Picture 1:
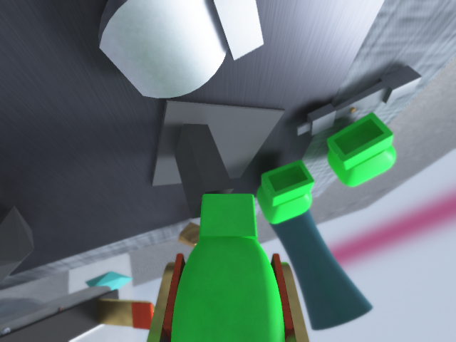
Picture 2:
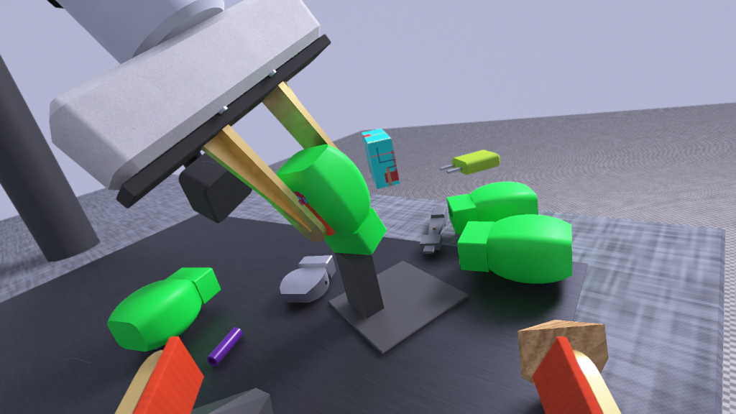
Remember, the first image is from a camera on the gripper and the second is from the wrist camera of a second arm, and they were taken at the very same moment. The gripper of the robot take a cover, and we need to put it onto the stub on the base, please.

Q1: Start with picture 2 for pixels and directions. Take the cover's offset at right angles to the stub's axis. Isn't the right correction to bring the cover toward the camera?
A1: Yes
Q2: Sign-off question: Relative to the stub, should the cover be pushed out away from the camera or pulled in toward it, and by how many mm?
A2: In toward the camera, 2.4 mm
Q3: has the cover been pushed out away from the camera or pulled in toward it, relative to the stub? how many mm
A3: pushed out away from the camera, 2.4 mm
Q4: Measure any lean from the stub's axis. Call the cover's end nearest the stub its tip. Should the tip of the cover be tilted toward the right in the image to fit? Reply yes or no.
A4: no
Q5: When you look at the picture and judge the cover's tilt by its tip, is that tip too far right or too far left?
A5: The tip is too far right.
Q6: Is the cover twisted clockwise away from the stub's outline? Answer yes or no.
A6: No
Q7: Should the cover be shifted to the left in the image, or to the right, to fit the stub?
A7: It should be shifted to the left.
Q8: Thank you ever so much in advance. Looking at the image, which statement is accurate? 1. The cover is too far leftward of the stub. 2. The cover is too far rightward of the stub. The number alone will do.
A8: 2
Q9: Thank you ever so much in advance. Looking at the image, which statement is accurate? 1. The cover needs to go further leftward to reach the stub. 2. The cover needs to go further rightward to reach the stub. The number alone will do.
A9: 1
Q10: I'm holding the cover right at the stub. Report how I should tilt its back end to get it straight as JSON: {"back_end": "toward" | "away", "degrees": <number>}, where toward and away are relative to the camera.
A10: {"back_end": "away", "degrees": 9.4}
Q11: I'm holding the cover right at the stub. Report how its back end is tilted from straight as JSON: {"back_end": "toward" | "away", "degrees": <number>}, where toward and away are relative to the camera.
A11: {"back_end": "toward", "degrees": 9.4}
